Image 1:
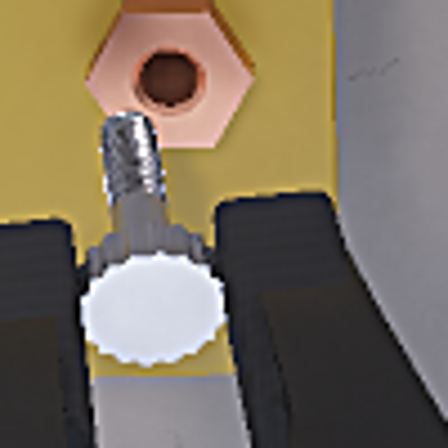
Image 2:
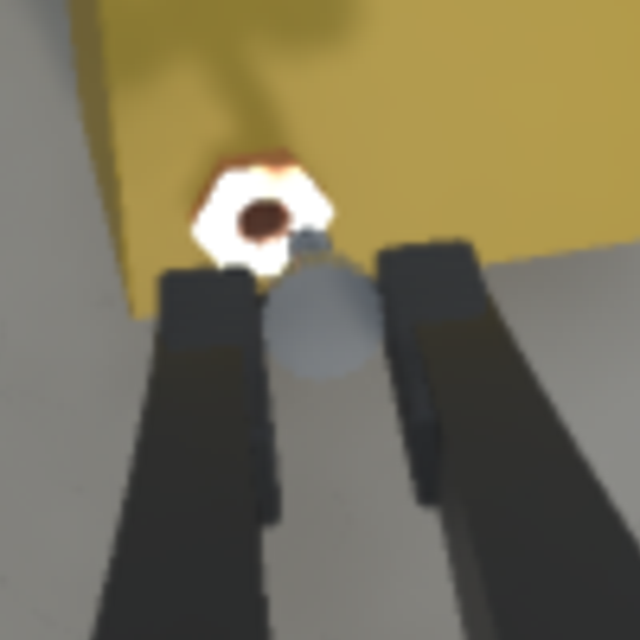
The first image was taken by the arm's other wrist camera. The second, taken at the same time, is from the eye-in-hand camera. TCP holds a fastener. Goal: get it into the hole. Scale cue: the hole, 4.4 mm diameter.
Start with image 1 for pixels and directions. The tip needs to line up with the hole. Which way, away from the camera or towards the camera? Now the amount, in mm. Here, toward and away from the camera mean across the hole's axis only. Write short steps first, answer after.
Image 1: tip at (127, 131), hole at (169, 81)
Image 2: tip at (308, 245), hole at (263, 221)
Let g be the gap along the axis, d the offset away from image 1's camera, and s the offset to the right in image 1
s ≈ -2.5 mm
In image 1 it looks 3.8 mm out along the axis: 0.39 g + 0.92 d + 0.02 s = 3.8
In image 2 it looks 3.2 mm out along the axis: 0.55 g - 0.76 d - 0.33 s = 3.2
Solving: g = 6.4 mm, d = 1.5 mm
So: 1.5 mm towards
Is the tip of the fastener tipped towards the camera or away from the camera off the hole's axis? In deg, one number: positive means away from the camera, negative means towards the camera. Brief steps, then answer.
Tip at (127, 131)
10 mm back along its center line: (140, 223)
If it were straight, that would be at (118, 192)
The difference has a component of 30.7 px away from the camera
At about 13.53 px/mm, that's 30.7 / 13.53 = 2.3 mm
Its back end leans asin(2.3 / 10) = 13° that way, so its tip points towards the camera
So: -13
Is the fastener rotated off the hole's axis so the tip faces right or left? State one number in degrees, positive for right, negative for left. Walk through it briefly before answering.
Tip at (127, 131)
10 mm back along its center line: (140, 223)
If it were straight, that would be at (118, 192)
The difference has a component of 25.7 px right
At about 15.03 px/mm, that's 25.7 / 15.03 = 1.7 mm
Its back end leans asin(1.7 / 10) = 10° that way, so its tip points left
So: -10
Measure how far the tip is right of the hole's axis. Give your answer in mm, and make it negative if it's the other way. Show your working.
Tip at (127, 131), hole at (169, 81)
Gap along the axis ≈ 6.3 mm
Pushed straight in, it lands at (132, 95)
Its miss has a component of 34.4 px left
Scale that way ≈ 13.88 px/mm
Offset = 34.4 / 13.88 = 2.5 mm
So: -2.5
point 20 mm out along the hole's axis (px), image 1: (155, 201)
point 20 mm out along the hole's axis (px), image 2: (311, 352)
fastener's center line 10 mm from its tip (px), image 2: (315, 284)
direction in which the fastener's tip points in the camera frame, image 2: [-0.08, -0.29, 0.95]
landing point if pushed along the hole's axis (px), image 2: (293, 207)
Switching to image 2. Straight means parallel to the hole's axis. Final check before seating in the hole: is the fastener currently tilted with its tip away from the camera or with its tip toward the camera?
It is tilted with its tip 16° away from the camera.
